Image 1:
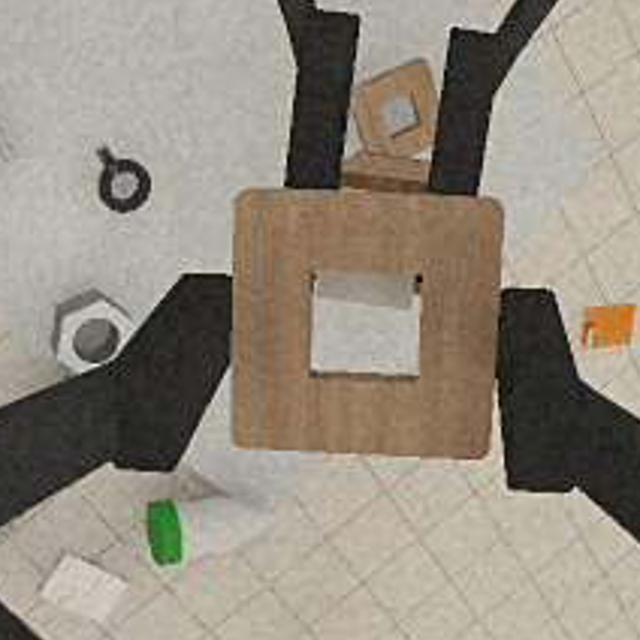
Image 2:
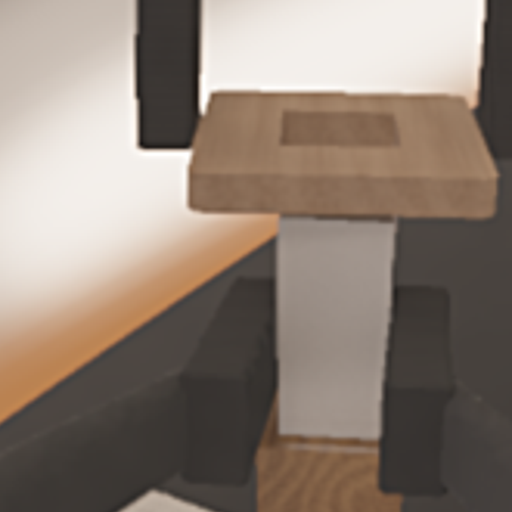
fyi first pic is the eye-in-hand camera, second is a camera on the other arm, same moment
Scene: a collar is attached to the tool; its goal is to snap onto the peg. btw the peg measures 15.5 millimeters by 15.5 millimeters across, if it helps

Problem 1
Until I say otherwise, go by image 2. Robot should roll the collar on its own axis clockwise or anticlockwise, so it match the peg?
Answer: clockwise
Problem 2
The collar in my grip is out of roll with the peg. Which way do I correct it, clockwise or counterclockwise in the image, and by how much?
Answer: Clockwise, by 5°.
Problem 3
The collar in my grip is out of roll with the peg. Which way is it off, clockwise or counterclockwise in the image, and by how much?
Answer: Counterclockwise, by 5°.
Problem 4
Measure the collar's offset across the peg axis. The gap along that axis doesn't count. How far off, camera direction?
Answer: 10 mm too far from the camera.
